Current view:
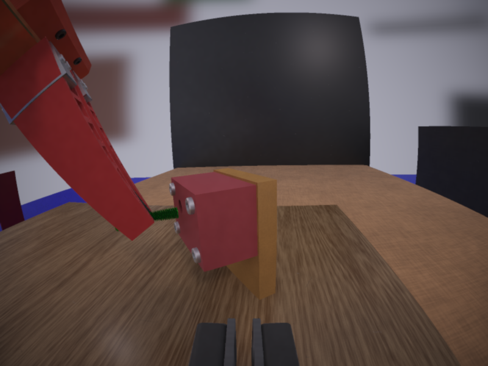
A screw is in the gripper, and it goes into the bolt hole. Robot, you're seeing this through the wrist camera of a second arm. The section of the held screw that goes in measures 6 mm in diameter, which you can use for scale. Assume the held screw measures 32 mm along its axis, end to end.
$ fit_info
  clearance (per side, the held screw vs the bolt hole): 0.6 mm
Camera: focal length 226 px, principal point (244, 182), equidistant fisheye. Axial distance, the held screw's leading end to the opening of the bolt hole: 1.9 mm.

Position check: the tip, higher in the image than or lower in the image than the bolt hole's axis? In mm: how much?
Lower, 2.6 mm
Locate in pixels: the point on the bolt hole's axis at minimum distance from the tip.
(176, 207)
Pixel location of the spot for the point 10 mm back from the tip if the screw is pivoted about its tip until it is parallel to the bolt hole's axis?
(157, 216)
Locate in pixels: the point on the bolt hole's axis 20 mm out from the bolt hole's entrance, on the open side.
(140, 213)
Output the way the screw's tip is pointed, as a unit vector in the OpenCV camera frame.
[0.89, -0.12, 0.44]
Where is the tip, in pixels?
(177, 212)
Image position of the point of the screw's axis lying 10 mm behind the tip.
(157, 215)
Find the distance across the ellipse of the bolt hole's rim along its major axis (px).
14 px
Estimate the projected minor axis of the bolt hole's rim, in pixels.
3 px
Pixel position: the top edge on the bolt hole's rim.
(179, 199)
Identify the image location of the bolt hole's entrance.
(180, 206)
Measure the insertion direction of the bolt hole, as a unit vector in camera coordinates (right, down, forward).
[0.87, -0.13, 0.47]
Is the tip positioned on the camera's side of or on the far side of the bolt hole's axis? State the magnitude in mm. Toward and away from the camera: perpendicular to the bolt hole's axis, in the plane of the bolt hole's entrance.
Can't tell exactly from this view: probably between 7.0 mm to the camera's side and 5.0 mm to the far side. I'd look again from closer, or from another side.
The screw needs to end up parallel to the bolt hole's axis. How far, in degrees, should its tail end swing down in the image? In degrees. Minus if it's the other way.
1
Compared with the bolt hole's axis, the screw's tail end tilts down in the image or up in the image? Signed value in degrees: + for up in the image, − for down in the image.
1
